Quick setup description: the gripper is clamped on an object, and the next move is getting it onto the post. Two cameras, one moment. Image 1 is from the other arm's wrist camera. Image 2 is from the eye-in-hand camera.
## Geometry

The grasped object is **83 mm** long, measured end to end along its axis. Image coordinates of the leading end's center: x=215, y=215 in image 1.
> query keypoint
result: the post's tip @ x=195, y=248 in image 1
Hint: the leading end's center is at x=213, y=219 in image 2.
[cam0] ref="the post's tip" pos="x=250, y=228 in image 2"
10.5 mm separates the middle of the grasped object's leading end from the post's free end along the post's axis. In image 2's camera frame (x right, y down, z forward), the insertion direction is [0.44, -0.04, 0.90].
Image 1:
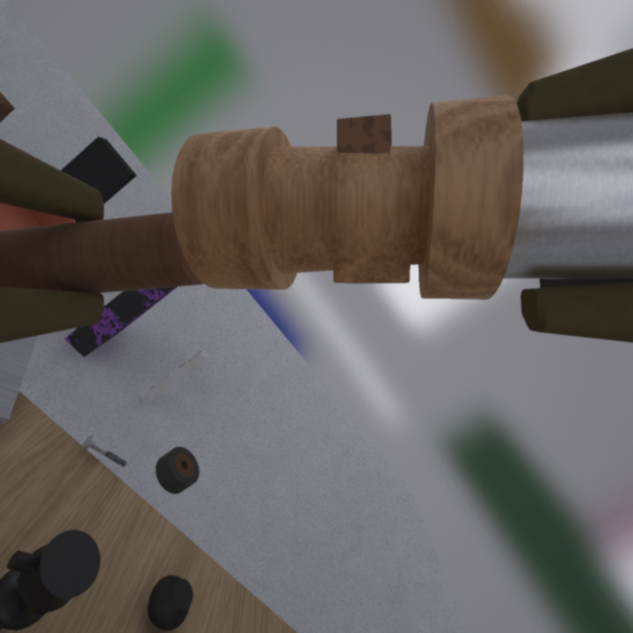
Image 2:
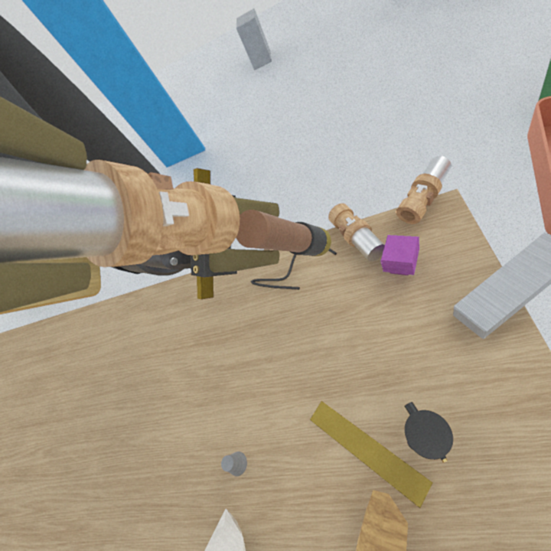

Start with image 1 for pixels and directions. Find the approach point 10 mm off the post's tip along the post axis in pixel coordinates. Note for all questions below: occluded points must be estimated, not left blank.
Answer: x=235, y=244

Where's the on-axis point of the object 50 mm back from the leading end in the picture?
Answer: x=484, y=205

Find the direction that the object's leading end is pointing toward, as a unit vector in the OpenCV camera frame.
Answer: [-0.98, -0.03, 0.21]

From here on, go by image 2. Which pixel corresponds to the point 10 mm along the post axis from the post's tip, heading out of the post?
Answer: x=238, y=226

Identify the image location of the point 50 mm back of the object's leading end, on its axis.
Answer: x=102, y=215

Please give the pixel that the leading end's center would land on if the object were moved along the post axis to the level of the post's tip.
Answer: x=227, y=222

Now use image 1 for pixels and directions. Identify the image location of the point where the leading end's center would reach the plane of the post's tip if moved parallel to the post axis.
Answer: x=165, y=220

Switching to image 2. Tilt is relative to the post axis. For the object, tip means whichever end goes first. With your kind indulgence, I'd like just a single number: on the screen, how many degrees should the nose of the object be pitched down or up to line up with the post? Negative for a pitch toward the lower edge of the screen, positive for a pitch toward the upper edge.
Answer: -6°

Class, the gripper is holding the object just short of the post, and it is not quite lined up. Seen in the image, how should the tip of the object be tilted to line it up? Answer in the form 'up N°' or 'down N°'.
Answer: down 6°

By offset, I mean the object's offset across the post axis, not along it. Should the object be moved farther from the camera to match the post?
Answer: No

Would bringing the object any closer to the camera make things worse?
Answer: No

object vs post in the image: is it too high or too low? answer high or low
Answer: high

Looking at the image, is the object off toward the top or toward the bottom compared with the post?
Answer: It's off toward the top of the image.

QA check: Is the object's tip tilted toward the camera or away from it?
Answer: The tip is tilted 4° toward the camera.

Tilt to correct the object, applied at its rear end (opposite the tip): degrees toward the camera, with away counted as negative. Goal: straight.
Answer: 4°

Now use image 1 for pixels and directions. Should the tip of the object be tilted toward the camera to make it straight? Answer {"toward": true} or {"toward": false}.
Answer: {"toward": true}

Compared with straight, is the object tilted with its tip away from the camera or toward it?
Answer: It's tilted with its tip away from the camera.
